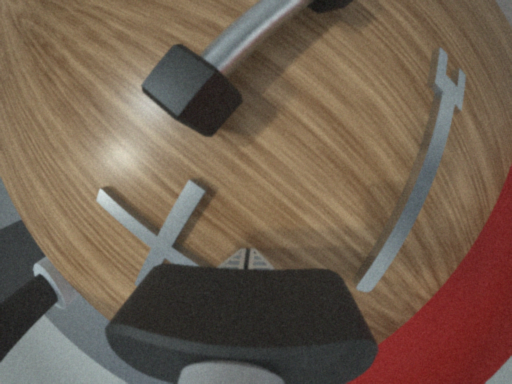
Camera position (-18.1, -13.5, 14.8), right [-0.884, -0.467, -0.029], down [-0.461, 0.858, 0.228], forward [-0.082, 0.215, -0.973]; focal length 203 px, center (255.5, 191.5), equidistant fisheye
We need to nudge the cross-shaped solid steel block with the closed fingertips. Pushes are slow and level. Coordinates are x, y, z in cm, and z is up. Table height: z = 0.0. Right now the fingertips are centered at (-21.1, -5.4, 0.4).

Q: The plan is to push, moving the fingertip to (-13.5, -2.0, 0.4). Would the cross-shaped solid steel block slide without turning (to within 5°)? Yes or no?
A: Yes

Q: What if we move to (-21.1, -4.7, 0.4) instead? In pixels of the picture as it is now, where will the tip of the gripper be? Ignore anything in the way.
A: (244, 260)
